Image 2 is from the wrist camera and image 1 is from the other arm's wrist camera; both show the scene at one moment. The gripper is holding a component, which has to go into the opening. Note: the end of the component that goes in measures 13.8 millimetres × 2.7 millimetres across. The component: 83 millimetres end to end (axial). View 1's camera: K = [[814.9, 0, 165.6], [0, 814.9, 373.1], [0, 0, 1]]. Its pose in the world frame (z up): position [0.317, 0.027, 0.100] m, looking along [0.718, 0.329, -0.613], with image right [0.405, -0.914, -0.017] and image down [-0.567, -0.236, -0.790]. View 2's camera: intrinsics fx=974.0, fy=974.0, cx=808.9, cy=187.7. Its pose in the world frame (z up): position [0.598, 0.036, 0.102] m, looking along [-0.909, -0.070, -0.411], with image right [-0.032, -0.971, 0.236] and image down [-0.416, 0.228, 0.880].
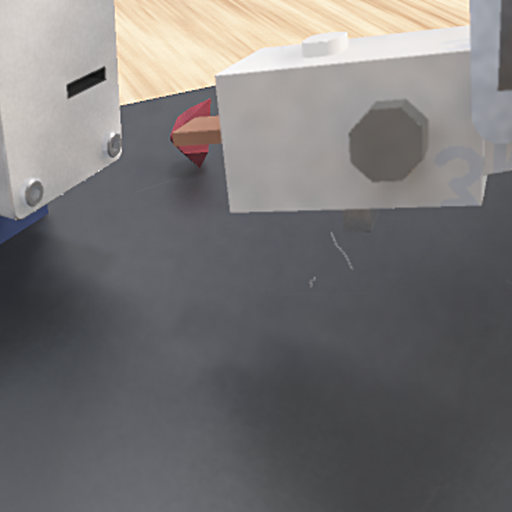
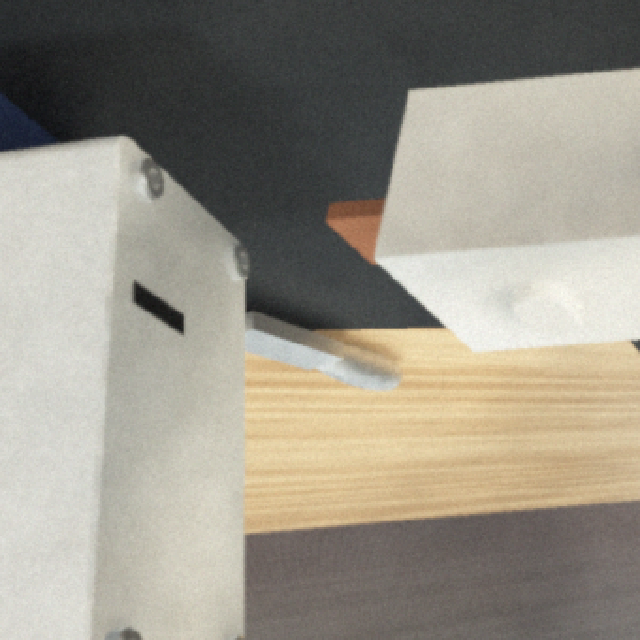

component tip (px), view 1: [184, 131]
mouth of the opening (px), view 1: [86, 82]
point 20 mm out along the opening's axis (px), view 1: [164, 97]
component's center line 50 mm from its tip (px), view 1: [434, 113]
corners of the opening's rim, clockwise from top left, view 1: [66, 84], [105, 65], [106, 80], [67, 99]
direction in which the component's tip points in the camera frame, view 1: [-0.92, -0.05, 0.39]
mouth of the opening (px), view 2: [159, 309]
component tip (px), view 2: [351, 235]
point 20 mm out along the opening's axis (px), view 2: [316, 281]
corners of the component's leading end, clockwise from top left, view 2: [329, 205], [375, 248], [371, 263], [325, 221]
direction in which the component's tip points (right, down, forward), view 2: [-0.99, 0.09, 0.06]
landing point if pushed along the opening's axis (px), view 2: [162, 267]
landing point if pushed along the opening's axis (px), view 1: [88, 110]

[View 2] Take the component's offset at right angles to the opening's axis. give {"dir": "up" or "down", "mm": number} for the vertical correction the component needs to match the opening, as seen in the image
{"dir": "down", "mm": 6}

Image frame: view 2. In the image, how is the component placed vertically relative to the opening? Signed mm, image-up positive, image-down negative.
+6 mm

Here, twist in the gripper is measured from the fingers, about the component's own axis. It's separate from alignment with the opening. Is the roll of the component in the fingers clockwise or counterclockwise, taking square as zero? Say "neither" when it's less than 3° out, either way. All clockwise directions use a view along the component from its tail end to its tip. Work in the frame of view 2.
counterclockwise

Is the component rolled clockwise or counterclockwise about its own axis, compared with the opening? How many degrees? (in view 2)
clockwise, 6°

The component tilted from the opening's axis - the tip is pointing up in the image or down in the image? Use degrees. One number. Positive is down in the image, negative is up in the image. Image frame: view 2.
-5

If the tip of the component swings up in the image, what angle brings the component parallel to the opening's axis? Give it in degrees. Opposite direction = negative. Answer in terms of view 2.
-5

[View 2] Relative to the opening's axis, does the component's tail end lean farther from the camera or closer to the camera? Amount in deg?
closer, 15°

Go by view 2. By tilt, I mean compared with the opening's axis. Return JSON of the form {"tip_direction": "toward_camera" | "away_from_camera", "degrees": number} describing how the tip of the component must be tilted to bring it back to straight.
{"tip_direction": "toward_camera", "degrees": 15}

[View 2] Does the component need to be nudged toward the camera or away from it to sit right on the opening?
Toward it

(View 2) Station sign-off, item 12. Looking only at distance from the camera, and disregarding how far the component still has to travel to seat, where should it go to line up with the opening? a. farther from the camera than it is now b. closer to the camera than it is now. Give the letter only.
b

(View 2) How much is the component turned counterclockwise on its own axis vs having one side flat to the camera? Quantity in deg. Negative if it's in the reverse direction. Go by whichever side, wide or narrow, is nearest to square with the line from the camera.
-31
